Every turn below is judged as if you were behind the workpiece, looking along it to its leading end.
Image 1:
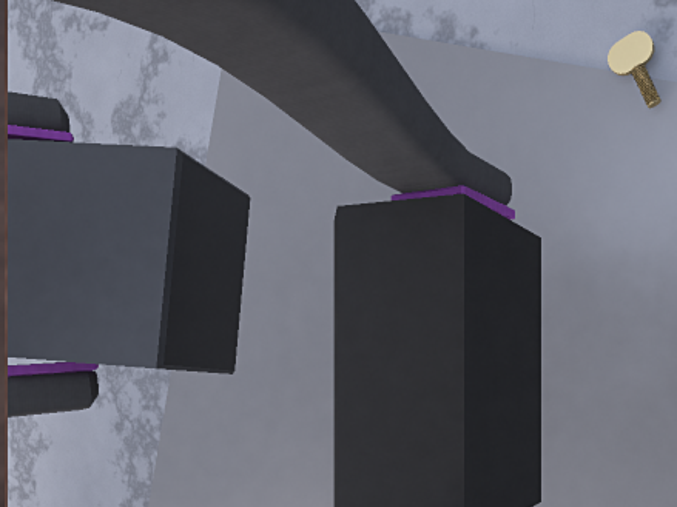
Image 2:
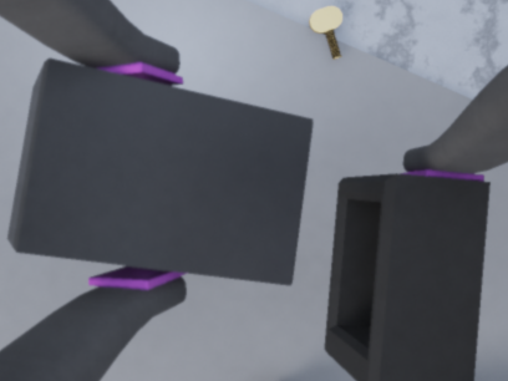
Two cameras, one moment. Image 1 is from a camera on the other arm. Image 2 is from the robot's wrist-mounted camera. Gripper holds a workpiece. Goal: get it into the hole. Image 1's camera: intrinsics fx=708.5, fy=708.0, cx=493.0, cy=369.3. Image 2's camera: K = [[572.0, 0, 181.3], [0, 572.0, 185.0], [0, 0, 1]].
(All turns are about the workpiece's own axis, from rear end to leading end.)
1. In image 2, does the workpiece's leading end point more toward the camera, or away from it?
Away
